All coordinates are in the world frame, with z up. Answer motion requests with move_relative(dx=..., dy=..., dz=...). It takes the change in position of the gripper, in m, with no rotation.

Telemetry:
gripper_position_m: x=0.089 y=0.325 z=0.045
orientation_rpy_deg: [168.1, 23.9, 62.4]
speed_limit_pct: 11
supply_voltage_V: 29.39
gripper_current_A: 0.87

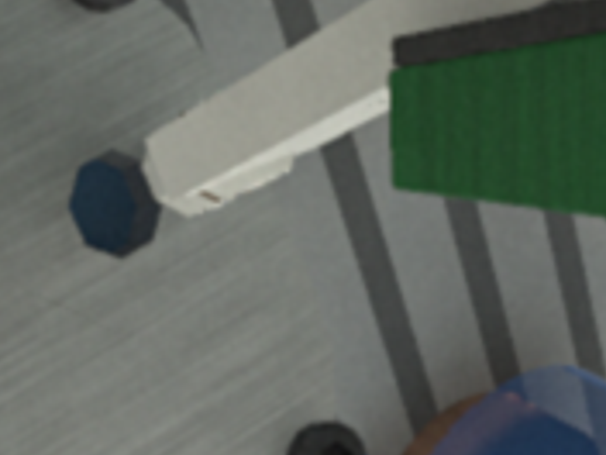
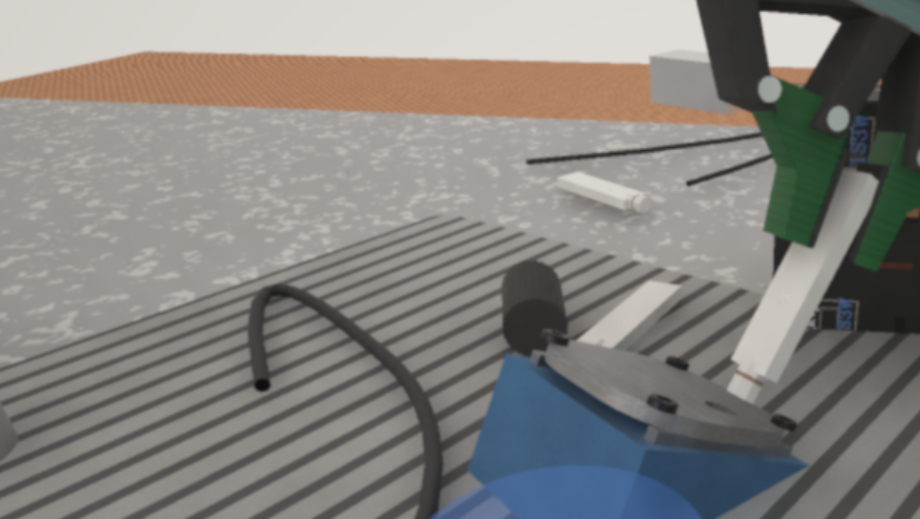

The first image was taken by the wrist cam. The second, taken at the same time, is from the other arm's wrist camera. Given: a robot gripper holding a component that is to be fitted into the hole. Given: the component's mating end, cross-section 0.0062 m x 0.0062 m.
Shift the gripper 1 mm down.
move_relative(dx=0.000, dy=0.000, dz=-0.001)
